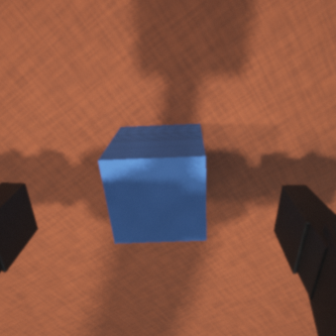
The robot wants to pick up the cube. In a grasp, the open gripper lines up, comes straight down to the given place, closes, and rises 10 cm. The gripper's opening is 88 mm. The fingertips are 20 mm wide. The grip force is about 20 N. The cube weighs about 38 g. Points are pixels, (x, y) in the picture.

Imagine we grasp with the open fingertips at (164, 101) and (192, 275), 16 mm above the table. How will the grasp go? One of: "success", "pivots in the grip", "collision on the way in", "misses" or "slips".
success
